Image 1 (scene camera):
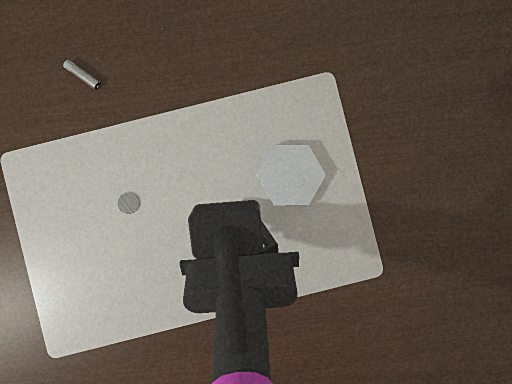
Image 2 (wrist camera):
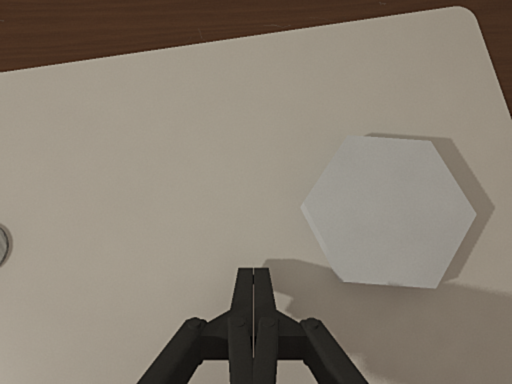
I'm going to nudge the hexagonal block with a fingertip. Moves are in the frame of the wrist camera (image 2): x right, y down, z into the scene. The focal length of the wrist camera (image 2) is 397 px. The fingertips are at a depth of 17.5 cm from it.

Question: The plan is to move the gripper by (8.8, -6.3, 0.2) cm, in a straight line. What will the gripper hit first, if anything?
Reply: The hexagonal block

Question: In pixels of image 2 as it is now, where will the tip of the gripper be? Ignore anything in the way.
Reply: (450, 135)

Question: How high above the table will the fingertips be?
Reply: 2.2 cm
